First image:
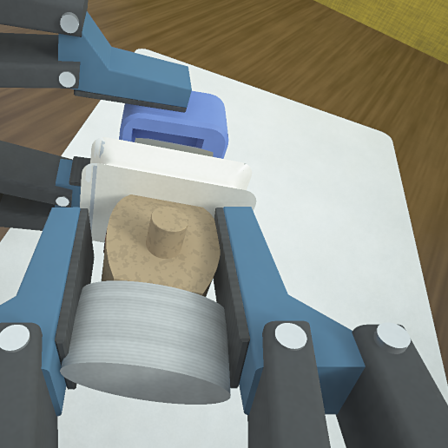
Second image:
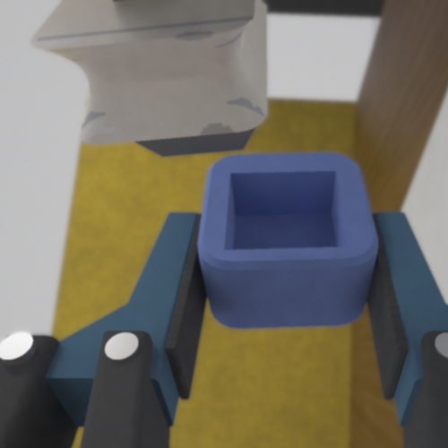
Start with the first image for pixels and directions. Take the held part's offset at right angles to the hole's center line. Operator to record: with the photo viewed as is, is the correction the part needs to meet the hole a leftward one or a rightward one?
Leftward

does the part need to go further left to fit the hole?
yes

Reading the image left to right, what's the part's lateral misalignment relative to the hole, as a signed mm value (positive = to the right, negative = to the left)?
+2 mm

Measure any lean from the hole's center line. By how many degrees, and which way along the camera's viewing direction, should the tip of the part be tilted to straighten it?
5° toward the camera

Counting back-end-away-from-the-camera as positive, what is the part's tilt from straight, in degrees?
-5 degrees

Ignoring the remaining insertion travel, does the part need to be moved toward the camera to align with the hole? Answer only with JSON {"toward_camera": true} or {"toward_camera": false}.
{"toward_camera": false}

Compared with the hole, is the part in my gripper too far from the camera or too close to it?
It's too close to the camera.

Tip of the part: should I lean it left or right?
Left.

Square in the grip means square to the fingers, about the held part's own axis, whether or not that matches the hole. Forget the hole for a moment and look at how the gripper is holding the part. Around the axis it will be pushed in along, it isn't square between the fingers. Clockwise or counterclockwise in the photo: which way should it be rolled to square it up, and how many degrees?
counterclockwise, 9 degrees
